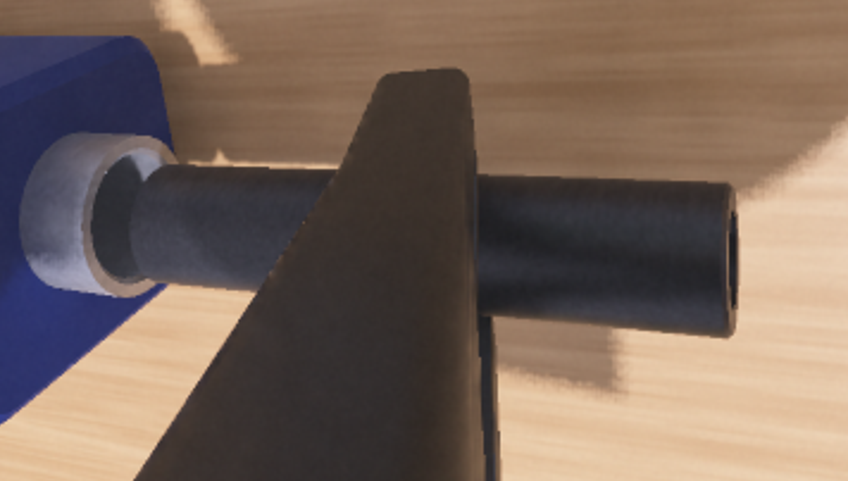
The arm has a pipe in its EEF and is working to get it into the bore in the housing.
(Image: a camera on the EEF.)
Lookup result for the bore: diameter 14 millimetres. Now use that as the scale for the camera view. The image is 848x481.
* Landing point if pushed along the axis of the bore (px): (150, 221)
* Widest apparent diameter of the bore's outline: 126 px
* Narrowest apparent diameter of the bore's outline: 79 px
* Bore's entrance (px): (137, 215)
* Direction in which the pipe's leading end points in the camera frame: [-0.91, 0.02, 0.42]
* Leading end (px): (169, 223)

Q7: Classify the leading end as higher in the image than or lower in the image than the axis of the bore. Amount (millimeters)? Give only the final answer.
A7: Lower, 0.5 mm
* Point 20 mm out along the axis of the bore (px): (292, 230)
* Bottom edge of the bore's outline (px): (129, 278)
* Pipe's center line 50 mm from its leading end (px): (612, 252)

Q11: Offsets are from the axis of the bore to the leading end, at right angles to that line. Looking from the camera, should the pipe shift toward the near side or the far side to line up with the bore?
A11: Near side

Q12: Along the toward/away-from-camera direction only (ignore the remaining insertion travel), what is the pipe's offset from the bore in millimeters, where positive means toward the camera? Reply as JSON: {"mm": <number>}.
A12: {"mm": -2.4}
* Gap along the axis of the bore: 2.6 mm

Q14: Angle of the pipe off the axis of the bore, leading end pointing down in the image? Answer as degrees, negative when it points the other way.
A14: 1
